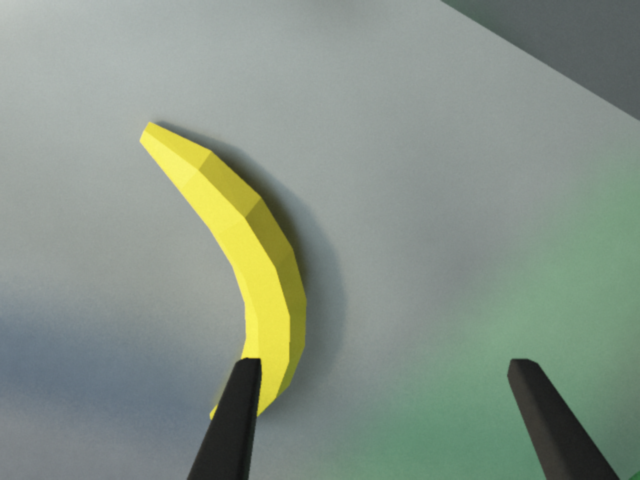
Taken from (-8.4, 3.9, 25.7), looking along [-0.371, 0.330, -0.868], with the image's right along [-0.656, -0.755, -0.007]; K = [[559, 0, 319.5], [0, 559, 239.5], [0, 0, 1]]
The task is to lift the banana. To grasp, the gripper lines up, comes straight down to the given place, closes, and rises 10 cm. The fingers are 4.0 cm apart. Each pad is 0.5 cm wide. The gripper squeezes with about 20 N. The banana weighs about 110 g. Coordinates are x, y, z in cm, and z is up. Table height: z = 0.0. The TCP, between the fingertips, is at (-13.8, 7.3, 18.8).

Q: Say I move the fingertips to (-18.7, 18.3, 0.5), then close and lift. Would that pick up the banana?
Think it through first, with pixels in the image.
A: Open fingertips: (210, 284) and (284, 284)
Their height above the table: 0.5 cm
Way in: a finger hits the banana at (283, 313).
Answer: No

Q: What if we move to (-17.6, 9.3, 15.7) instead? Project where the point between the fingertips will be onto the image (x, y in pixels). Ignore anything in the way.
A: (401, 408)

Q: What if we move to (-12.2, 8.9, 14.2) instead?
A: (270, 224)

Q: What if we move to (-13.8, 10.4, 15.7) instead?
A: (264, 339)

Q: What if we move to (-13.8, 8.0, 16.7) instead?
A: (346, 312)
